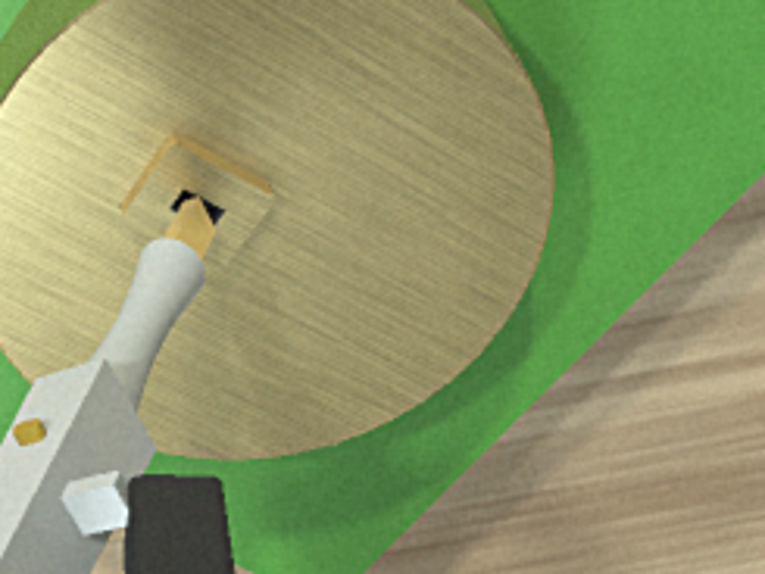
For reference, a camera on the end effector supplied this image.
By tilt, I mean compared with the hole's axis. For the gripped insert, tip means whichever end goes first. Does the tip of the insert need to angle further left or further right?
Further left
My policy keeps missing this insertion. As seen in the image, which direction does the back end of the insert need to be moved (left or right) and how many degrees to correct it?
Right, 18.4 degrees
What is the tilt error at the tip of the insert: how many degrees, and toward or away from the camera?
4.6° away from the camera
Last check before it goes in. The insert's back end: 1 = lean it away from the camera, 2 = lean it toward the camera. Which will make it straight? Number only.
1
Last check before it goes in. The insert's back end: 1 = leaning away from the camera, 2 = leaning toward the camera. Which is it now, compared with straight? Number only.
2
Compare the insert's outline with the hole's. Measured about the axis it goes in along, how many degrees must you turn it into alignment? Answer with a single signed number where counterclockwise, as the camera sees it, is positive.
+30.3 degrees
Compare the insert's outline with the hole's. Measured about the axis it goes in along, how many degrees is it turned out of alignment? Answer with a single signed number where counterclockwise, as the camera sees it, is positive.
-30.3 degrees
